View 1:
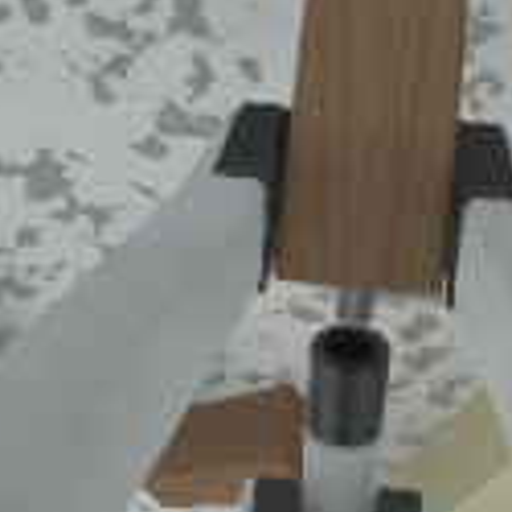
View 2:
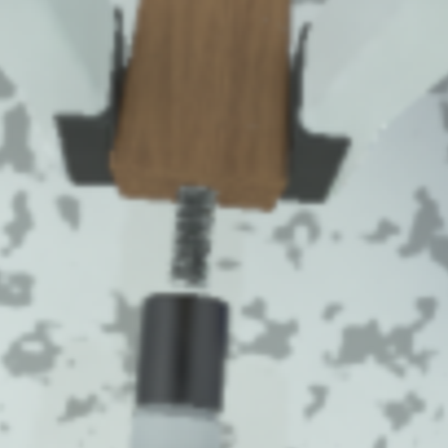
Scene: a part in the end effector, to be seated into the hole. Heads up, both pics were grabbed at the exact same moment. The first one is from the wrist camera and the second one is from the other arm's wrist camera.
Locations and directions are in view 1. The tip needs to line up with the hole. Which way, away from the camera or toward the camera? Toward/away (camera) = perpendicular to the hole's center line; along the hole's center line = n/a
toward
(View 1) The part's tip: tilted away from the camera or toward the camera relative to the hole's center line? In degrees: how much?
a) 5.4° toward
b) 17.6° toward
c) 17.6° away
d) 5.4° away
d
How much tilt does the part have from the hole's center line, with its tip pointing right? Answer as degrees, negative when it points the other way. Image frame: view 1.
-0.6
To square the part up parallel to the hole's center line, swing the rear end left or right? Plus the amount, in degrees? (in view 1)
left, 0.6°
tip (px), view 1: (353,316)
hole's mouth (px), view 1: (351,344)
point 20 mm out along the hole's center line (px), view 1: (361,226)
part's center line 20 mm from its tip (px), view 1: (365,203)
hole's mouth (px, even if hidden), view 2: (186,301)
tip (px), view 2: (188,285)
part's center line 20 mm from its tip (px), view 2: (201,147)
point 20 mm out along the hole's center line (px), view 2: (198,163)
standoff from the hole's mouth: 3.0 mm
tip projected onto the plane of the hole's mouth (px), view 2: (186,306)
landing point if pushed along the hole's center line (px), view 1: (352,333)
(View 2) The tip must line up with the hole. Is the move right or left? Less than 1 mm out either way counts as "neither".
neither
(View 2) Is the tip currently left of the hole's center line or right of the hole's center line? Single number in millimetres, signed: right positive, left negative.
0.0
